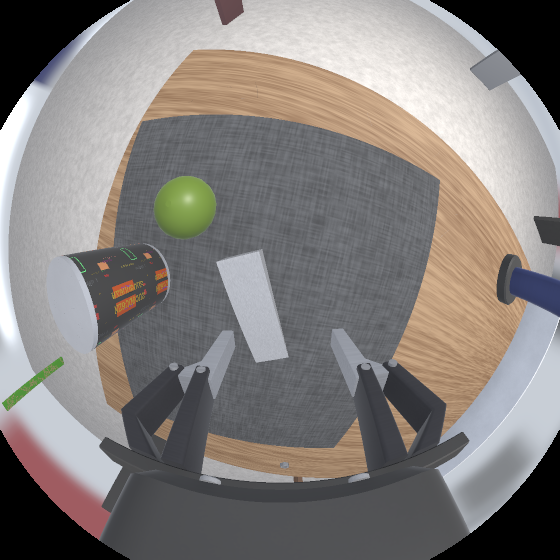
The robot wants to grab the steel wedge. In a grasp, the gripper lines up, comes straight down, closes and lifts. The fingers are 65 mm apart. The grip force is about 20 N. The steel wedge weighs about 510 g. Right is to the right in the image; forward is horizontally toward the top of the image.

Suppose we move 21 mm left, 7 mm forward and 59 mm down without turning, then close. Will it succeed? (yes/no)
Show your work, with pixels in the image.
Open fingertips: (225, 300) and (294, 299)
Their height above the table: 10 mm
Way in: clear.
The fingers overlap it by 11 mm from their tips.
Width at the pads: 38 mm
Once gripped, the pads press on it about 10° from head-on.
Weight: about 510 g
Center of mass: (253, 299), 1 mm horizontally from the middle of where it's gripped
The pads can hold that.
Answer: yes
